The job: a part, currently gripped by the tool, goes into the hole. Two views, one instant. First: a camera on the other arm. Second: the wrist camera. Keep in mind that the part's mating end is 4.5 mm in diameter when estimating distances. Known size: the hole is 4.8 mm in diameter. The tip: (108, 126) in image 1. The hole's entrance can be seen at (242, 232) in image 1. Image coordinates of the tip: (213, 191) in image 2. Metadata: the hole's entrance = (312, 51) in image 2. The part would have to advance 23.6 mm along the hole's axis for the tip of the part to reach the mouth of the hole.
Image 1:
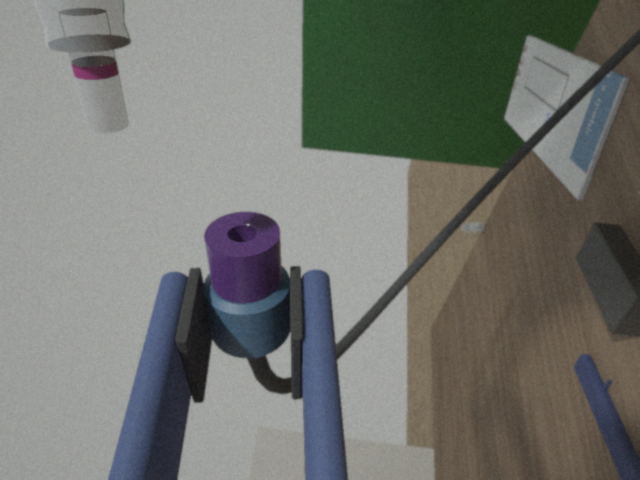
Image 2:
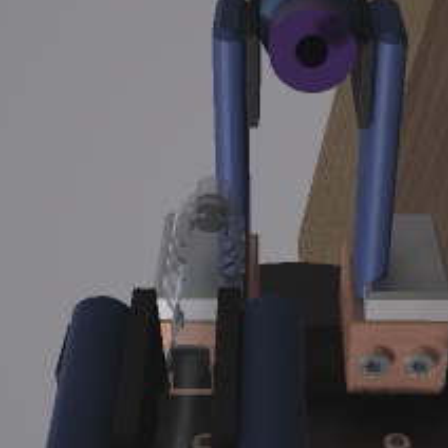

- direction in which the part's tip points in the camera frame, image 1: [-0.04, 0.82, 0.57]
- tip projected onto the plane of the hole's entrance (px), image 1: (148, 276)
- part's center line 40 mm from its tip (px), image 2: (194, 367)
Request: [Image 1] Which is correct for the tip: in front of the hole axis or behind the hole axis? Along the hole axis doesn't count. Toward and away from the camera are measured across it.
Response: in front
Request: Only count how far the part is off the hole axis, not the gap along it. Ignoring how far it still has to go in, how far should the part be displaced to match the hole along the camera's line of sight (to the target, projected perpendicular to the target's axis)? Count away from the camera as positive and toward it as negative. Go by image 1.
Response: +7 mm
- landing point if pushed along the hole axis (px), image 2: (222, 118)
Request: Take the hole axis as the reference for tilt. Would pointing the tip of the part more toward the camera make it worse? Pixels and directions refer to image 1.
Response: Yes
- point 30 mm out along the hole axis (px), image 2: (320, 136)
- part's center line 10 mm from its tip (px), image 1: (87, 34)
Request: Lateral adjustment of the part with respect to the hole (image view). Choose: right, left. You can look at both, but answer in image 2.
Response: Right
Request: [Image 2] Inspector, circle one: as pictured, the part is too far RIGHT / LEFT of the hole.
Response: Left
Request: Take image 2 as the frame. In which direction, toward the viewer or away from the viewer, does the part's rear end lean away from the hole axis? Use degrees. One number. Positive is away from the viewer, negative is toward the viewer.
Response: -3.1
